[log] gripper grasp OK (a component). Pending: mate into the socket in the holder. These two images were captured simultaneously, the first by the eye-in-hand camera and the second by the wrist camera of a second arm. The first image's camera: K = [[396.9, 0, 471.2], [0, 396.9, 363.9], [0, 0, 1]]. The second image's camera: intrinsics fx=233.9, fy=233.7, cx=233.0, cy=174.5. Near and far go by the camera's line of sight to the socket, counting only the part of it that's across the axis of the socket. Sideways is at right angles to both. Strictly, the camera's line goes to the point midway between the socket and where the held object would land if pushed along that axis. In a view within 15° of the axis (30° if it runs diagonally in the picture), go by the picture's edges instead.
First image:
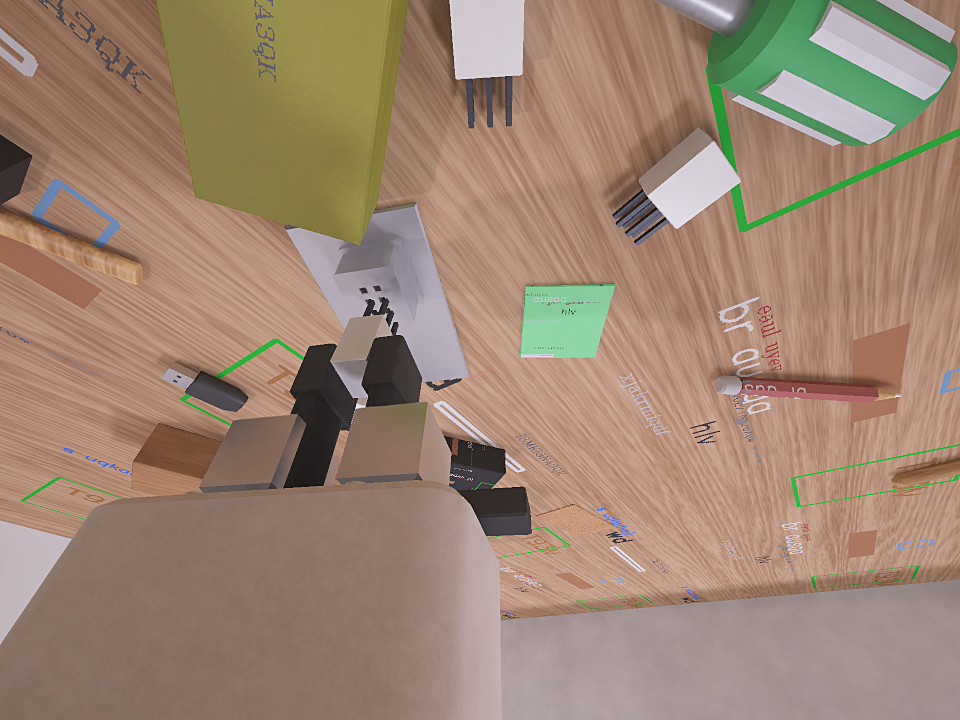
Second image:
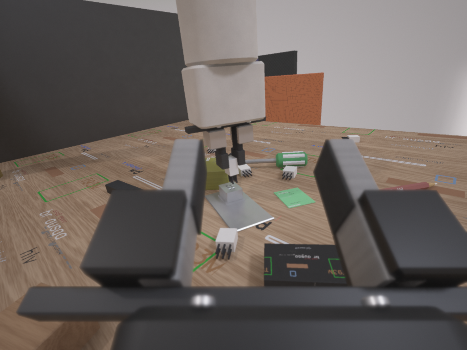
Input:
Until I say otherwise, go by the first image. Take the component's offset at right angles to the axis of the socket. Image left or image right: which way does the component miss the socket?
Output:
Image right
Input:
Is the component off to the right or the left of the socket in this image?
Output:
The right
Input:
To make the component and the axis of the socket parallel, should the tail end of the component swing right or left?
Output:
Right
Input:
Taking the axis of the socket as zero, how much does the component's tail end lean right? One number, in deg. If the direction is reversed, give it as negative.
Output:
-3.6
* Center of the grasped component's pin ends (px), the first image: x=384, y=313
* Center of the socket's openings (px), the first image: x=375, y=301
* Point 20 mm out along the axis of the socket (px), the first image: x=363, y=340
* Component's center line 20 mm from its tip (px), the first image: x=369, y=352
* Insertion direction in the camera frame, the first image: [0.03, -0.74, 0.67]
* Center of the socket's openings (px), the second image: x=230, y=187
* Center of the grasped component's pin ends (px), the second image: x=233, y=182
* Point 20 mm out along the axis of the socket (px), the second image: x=228, y=172
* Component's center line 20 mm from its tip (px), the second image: x=230, y=166
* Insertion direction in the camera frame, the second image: [0.08, 0.92, 0.39]
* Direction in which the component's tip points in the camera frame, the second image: [0.14, 0.92, 0.36]
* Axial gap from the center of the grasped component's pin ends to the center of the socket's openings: 6.0 mm
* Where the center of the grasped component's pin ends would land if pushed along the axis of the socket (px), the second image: x=233, y=186
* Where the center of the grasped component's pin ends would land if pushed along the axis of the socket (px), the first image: x=387, y=302
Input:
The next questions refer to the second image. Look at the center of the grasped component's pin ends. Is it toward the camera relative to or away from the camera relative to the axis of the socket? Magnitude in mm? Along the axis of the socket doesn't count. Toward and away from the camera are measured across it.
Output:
0.6 mm away
